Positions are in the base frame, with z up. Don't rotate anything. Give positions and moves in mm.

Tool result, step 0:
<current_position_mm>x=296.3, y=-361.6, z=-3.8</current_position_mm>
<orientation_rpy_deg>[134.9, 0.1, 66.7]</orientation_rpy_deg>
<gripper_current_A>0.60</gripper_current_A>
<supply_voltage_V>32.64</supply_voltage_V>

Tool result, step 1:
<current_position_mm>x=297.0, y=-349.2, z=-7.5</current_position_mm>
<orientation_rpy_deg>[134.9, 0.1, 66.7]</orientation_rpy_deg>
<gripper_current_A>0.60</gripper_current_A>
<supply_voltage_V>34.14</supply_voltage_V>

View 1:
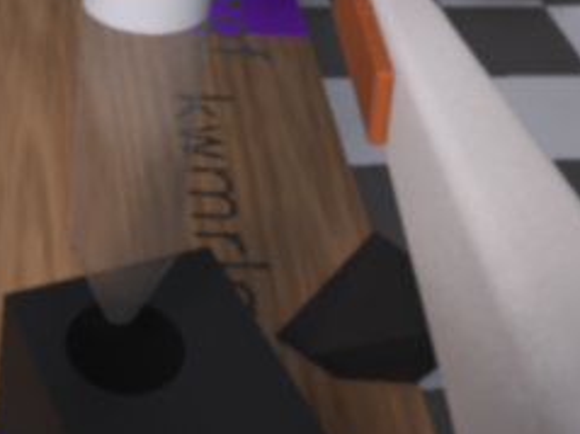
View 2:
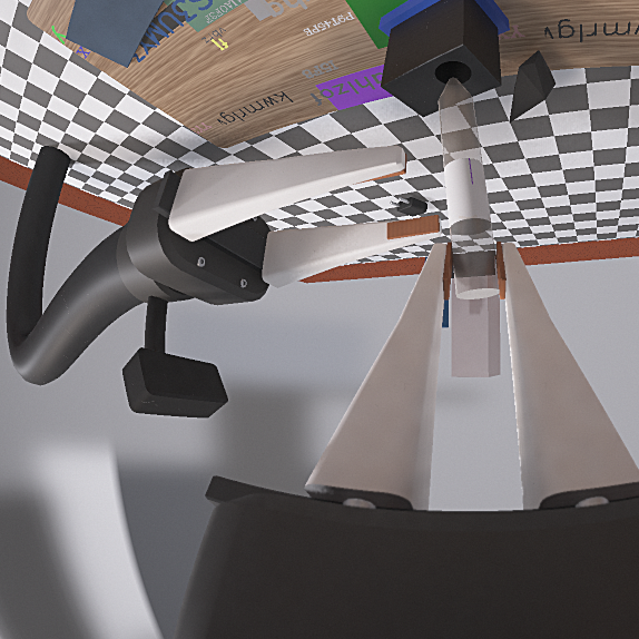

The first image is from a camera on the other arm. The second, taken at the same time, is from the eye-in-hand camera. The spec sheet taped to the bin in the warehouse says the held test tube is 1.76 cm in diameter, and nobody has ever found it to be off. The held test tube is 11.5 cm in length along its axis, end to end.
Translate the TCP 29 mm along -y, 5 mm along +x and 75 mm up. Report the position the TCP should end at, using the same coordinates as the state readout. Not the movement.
x=302.0, y=-378.2, z=67.5
